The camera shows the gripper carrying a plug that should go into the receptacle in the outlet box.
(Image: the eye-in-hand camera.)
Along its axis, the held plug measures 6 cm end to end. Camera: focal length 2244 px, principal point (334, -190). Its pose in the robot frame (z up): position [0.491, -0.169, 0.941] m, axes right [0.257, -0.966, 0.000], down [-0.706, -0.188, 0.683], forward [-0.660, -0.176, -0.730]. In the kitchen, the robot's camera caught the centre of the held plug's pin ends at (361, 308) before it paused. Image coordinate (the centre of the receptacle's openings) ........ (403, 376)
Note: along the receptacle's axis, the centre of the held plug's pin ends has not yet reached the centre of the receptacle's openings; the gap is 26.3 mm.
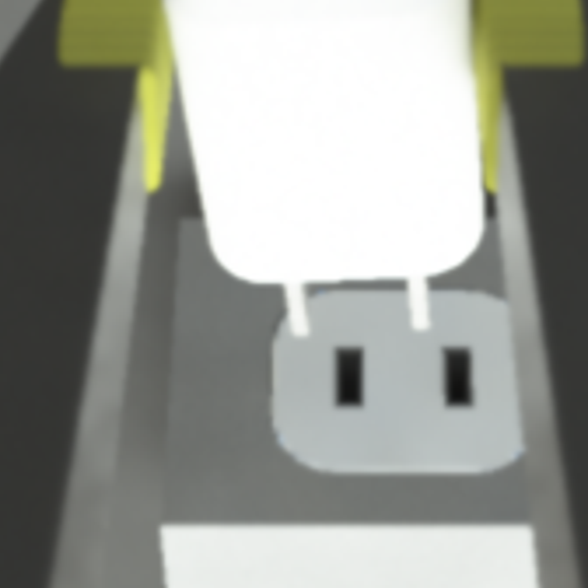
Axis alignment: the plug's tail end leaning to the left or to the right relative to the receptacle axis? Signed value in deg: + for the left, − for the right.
5

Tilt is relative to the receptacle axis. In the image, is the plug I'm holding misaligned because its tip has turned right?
Yes

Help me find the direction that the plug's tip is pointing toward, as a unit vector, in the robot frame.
[-0.94, -0.34, 0.01]

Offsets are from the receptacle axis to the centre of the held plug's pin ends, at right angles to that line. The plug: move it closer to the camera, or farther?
Farther

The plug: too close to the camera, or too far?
Too close

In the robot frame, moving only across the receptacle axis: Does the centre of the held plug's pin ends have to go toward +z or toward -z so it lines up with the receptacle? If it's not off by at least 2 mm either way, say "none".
-z

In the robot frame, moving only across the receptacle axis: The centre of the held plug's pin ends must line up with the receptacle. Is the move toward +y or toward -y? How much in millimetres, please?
-y, 5.1 mm

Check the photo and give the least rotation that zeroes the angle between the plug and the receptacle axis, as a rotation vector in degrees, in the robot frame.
[0, 0, -5]

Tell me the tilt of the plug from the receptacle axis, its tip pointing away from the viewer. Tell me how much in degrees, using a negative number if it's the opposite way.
0

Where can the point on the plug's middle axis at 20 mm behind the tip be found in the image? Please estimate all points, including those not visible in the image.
(346, 191)

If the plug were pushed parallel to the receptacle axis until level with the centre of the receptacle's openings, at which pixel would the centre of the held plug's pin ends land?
(359, 441)

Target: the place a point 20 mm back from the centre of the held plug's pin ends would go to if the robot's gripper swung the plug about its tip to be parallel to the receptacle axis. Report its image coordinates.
(362, 192)

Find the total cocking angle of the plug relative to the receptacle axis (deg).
5°
